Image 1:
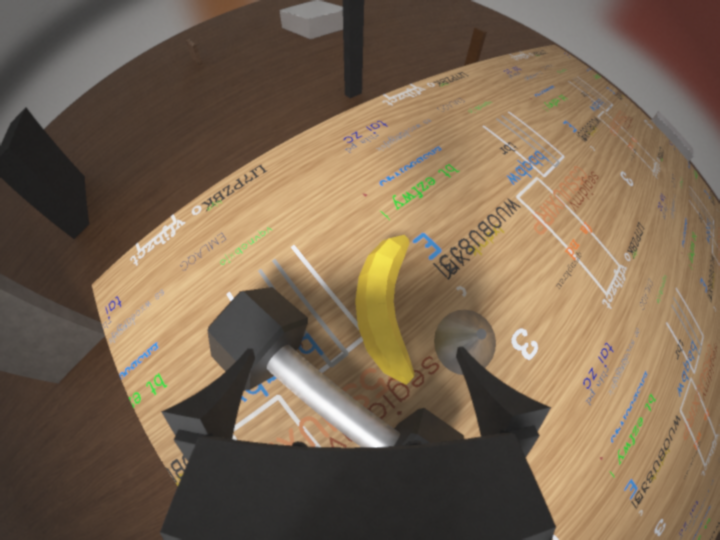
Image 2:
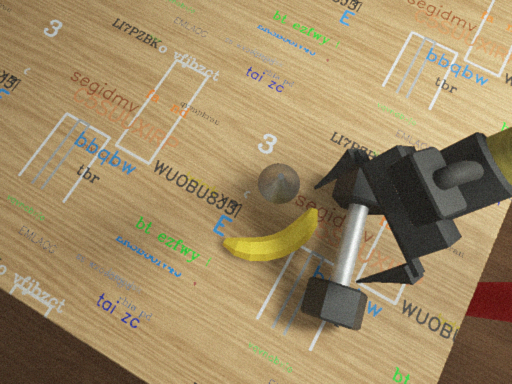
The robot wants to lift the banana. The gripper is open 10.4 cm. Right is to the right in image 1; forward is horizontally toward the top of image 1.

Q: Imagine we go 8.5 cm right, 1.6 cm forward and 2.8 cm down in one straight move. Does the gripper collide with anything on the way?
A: No
